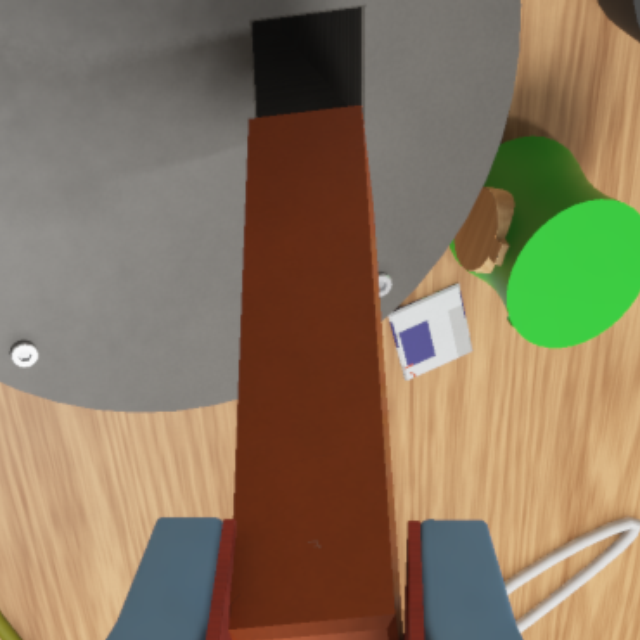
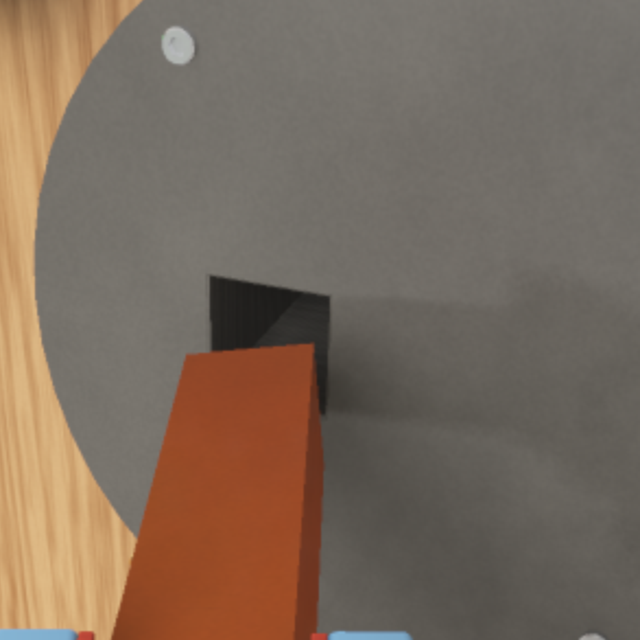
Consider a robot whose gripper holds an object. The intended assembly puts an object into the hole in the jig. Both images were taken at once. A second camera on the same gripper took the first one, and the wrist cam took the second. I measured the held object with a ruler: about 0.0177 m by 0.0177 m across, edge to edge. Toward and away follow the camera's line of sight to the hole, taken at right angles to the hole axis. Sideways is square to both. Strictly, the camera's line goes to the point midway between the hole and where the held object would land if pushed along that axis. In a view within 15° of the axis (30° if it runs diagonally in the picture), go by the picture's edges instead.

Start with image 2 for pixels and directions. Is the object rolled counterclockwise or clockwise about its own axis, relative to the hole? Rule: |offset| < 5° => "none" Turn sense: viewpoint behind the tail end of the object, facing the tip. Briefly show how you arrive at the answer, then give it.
Across its tip, its midline runs from (202,412) to (311,403)
Matched to the hole, that would run from (201,404) to (311,410)
So it's rolled about 8° counterclockwise
Final answer: counterclockwise

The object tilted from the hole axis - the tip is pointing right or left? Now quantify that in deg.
left, 11°

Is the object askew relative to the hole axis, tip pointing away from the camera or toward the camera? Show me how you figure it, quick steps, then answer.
Tip at (256,407)
50 mm back along its center line: (233,567)
If it were straight, that would be at (99,592)
The difference has a component of 91.8 px toward the camera
At about 6.45 px/mm, that's 91.8 / 6.45 = 14.2 mm
Its tail end leans asin(14.2 / 50) = 16° that way, so its tip points away from the camera
Final answer: away

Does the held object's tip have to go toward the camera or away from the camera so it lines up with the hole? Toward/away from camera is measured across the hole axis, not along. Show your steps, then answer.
Image 2: tip at (256,407), hole at (267,347)
Image 1: tip at (312,159), hole at (309,74)
Let g be the gap along the axis, d the offset away from image 2's camera, and s the offset to the right in image 2
s ≈ 4.5 mm
In image 2 it looks 7.0 mm out along the axis: 0.54 g + 0.84 d - 0.01 s = 7.0
In image 1 it looks -8.3 mm across the axis (right is positive): 0.97 d - 0.26 s = -8.3
Solving: g = 24.5 mm, d = -7.4 mm
Final answer: away
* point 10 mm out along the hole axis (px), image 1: (329,97)
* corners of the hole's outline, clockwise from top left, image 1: (252,22), (362,7), (362,122), (258,138)
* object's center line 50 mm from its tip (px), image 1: (316,366)
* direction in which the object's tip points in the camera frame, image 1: [-0.04, -0.79, 0.61]
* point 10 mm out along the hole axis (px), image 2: (242,375)
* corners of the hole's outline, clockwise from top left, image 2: (208,276), (329,297), (324,417), (209,394)
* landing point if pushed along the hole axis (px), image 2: (316,336)
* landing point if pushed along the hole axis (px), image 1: (266,100)

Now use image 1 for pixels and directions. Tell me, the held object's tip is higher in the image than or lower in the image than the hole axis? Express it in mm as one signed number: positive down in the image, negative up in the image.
3.2

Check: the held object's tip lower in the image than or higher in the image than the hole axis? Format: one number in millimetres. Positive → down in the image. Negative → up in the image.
3.2
